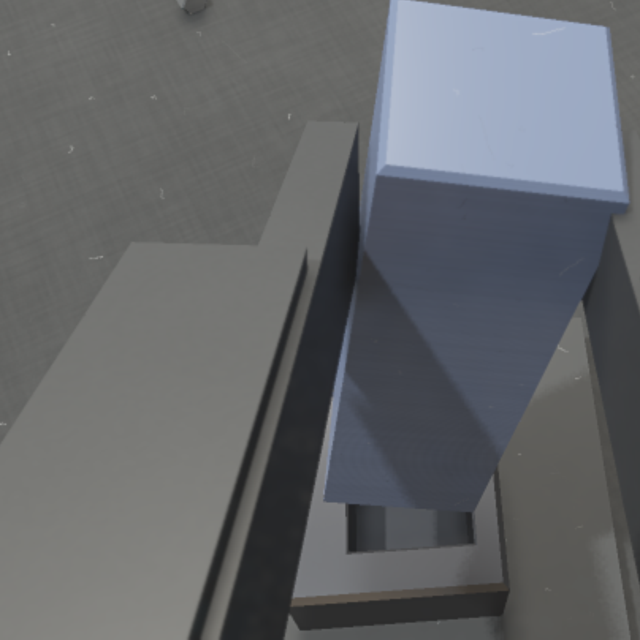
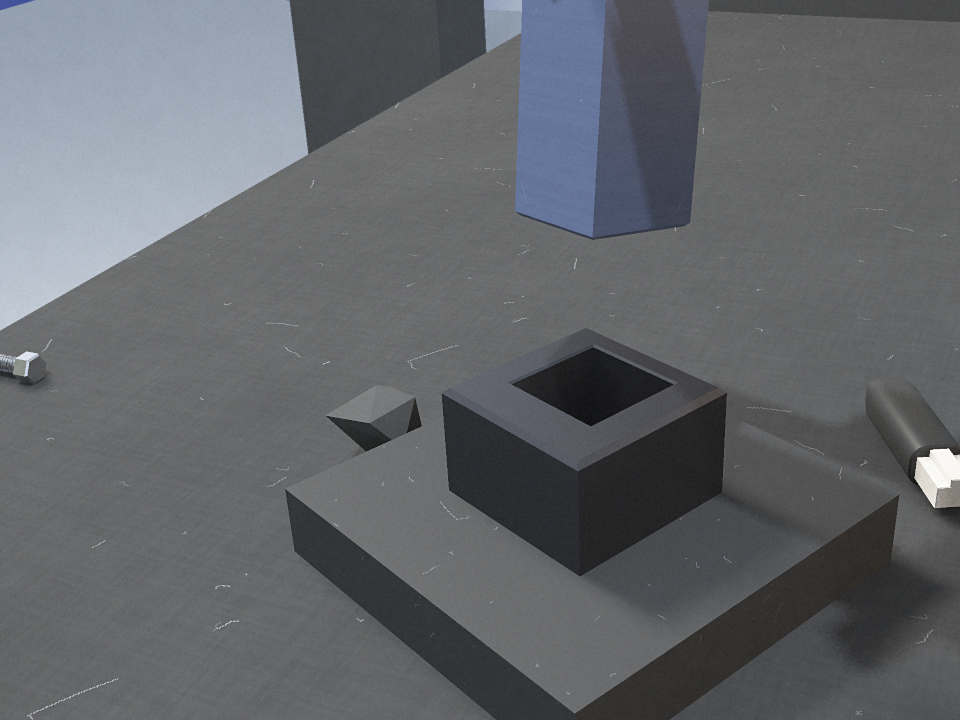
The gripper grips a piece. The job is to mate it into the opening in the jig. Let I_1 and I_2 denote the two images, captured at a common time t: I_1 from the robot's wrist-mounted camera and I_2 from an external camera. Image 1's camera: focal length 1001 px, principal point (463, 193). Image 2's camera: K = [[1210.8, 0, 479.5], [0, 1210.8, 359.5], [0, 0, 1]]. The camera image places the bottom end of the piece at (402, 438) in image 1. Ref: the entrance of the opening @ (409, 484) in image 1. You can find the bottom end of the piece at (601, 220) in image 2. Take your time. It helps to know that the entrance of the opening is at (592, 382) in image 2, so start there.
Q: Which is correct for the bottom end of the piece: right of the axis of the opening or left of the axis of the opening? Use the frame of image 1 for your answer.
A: left
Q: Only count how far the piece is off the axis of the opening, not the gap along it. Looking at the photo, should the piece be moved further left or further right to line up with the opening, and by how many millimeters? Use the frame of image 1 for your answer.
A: Further right, 0.7 mm
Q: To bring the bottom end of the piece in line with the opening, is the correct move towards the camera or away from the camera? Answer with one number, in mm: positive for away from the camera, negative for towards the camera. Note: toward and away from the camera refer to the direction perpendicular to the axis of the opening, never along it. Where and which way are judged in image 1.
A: 4.1
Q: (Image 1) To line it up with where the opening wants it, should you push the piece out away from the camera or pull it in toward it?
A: Push out
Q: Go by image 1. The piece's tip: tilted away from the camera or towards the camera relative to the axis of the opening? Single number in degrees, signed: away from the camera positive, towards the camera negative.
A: -3.3
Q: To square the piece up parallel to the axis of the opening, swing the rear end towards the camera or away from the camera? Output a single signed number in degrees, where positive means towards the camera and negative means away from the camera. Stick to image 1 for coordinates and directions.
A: 3.3
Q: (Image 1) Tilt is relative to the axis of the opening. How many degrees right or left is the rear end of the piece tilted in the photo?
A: 8.6° right.
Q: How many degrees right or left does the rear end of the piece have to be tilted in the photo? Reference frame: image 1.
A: 8.6° left.
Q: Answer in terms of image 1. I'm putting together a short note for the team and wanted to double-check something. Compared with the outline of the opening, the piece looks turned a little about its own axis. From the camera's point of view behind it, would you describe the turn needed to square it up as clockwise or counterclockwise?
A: Counterclockwise
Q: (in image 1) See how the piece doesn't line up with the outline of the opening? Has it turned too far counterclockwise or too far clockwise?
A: clockwise
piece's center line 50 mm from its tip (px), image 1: (441, 304)
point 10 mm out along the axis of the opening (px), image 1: (408, 471)
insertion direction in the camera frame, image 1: [-0.02, 0.55, 0.84]
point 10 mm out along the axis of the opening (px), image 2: (591, 345)
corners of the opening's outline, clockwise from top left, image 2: (510, 382), (593, 345), (674, 382), (590, 424)
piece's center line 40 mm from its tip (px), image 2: (612, 35)
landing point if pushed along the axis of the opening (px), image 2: (602, 389)
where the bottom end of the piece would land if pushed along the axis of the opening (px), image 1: (407, 502)
